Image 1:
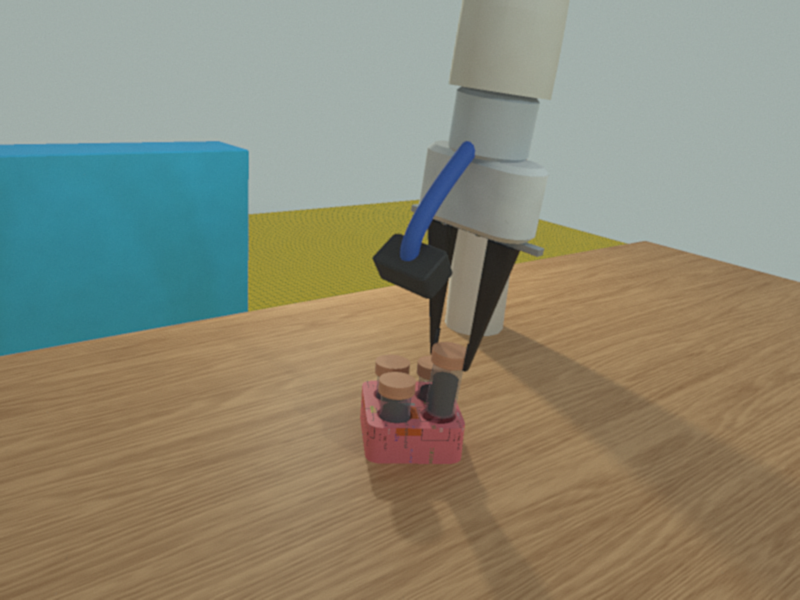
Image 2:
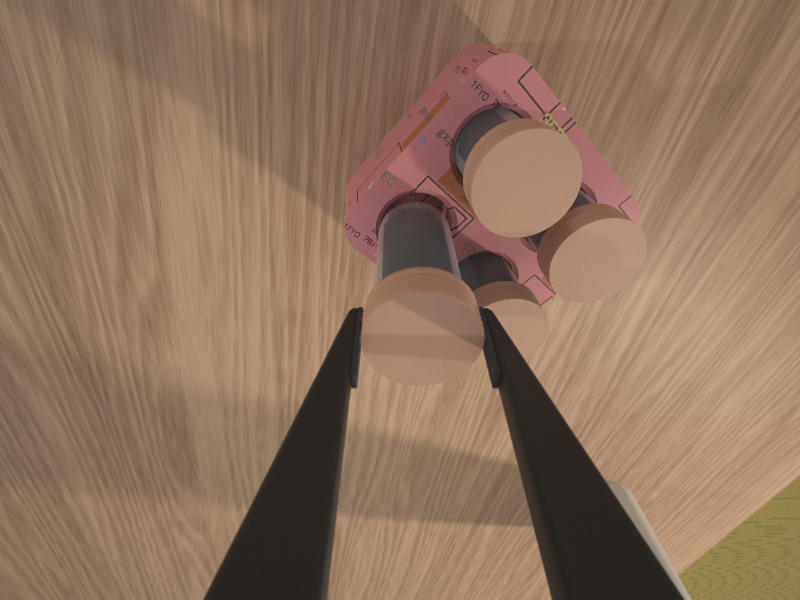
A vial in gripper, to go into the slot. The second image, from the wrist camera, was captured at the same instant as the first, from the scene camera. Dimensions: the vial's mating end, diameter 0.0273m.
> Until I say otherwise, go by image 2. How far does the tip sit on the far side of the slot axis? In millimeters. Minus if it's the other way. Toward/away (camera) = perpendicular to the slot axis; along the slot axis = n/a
-1

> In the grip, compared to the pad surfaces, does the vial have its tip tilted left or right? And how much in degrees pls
0°

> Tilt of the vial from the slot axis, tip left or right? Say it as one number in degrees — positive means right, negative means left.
5

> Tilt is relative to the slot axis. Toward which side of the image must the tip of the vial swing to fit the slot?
Left

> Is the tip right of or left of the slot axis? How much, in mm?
Left, 1 mm

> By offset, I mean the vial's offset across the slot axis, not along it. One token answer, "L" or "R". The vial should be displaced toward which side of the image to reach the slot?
R
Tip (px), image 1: (439,411)
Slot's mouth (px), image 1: (438,415)
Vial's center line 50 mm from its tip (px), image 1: (448,362)
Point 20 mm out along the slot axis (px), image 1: (440,395)
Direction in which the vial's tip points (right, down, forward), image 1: [-0.14, 0.92, 0.38]
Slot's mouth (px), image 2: (416,229)
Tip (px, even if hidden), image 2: (414,234)
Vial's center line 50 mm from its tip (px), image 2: (420,314)
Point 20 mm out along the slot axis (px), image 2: (423,254)
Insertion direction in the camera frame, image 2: [-0.09, -0.58, 0.81]
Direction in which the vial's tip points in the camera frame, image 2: [-0.01, -0.59, 0.81]
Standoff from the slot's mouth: 5 mm
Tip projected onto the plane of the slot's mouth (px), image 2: (412,228)
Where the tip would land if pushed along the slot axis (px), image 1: (439,415)
